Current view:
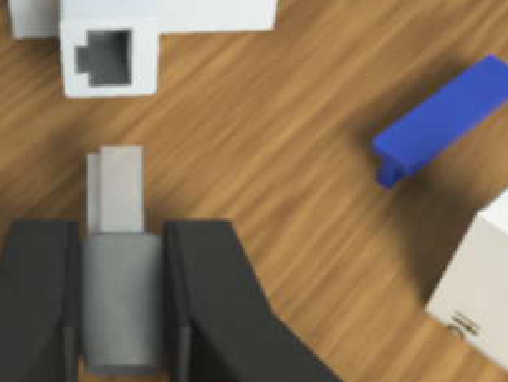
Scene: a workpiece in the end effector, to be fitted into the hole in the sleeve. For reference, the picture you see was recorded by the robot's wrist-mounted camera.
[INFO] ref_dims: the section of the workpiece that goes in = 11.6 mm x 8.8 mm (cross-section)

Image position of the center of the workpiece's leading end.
(120, 158)
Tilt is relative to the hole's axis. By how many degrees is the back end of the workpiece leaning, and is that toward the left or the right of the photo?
2°, toward the left.
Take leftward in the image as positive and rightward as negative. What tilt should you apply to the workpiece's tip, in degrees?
2°
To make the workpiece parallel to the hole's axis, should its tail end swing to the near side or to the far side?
Near side
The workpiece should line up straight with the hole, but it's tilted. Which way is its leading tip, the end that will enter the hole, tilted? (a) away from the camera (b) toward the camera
b
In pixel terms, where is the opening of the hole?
(109, 58)
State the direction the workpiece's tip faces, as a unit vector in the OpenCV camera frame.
[0.00, -0.96, 0.26]
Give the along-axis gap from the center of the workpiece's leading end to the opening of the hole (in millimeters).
20 mm
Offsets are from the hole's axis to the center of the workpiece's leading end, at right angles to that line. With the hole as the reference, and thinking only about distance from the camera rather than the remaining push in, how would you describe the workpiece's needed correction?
Closer to the camera
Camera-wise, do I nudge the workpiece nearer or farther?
nearer
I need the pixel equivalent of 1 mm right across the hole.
5.6
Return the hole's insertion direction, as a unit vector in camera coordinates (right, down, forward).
[-0.03, -0.82, 0.58]
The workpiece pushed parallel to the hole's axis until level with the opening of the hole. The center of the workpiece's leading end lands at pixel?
(115, 76)
